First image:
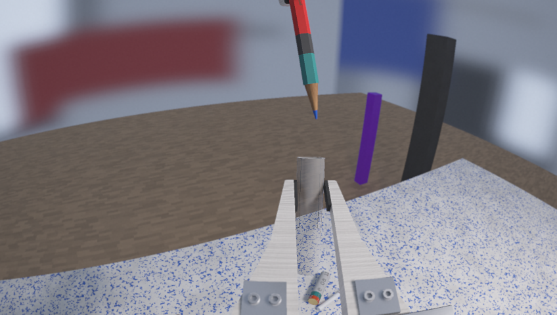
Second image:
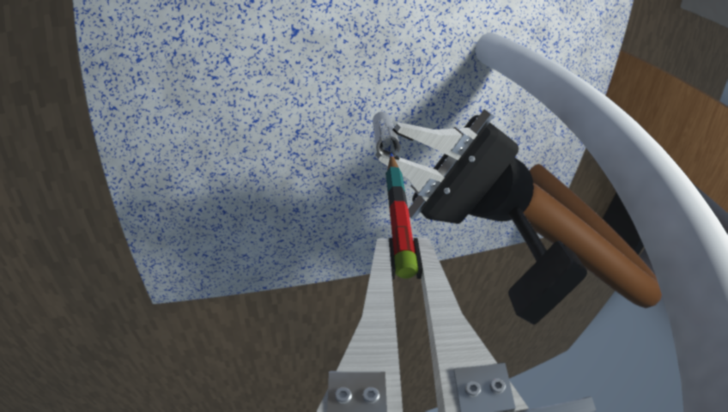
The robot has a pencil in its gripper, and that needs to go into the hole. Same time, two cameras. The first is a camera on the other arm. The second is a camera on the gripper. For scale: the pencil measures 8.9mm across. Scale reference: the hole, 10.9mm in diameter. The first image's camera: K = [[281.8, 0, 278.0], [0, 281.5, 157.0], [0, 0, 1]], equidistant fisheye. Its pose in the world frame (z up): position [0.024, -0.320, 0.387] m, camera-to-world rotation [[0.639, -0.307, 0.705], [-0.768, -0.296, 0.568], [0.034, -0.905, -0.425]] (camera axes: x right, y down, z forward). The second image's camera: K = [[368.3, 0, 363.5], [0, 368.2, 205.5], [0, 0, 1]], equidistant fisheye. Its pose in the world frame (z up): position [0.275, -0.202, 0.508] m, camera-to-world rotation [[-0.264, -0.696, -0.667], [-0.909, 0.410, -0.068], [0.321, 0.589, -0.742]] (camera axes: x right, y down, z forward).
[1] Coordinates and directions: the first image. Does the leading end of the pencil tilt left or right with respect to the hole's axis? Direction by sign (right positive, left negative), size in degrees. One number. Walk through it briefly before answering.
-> Leading end at (316, 119)
50 mm back along its center line: (302, 31)
If it were straight, that would be at (316, 34)
The difference has a component of 13.8 px left
At about 1.76 px/mm, that's 13.8 / 1.76 = 7.8 mm
Its tail end leans asin(7.8 / 50) = 9° that way, so its leading end points right
=> 9

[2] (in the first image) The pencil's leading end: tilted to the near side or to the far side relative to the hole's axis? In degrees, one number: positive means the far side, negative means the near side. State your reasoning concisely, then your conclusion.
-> If it were straight, the pencil would be seen about 94° from end-on
It's seen about 86° from end-on
Its tail end leans 94 - 86 = 8° to the near side, so its leading end points to the far side
=> 8

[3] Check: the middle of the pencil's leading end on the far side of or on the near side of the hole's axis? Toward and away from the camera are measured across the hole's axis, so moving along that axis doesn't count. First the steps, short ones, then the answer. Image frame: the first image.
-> The first image: leading end at (316, 119), hole at (310, 157)
The second image: leading end at (391, 153), hole at (388, 147)
Let g be the gap along the axis, d the offset away from the first image's camera, and s the offset to the right in the first image
s ≈ 2.5 mm
In the first image it looks 21.5 mm out along the axis: 1.0 g + 0.07 d = 21.5
In the second image it looks 3.9 mm out along the axis: 0.33 g - 0.76 d - 0.56 s = 3.9
Solving: g = 21.3 mm, d = 2.3 mm
=> far side
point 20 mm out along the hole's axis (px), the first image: (311, 121)
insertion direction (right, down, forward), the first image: [-0.02, 1.00, 0.07]
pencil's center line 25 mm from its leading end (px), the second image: (394, 179)
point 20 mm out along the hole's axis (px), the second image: (390, 158)
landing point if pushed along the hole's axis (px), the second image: (388, 142)
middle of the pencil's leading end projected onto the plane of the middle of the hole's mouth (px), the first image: (315, 157)

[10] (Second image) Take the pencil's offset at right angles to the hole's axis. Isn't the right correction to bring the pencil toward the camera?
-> No

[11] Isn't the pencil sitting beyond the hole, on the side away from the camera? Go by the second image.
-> No

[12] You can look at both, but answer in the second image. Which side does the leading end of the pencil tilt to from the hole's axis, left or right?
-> right

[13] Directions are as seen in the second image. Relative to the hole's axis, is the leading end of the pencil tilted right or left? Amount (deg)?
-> right, 3°
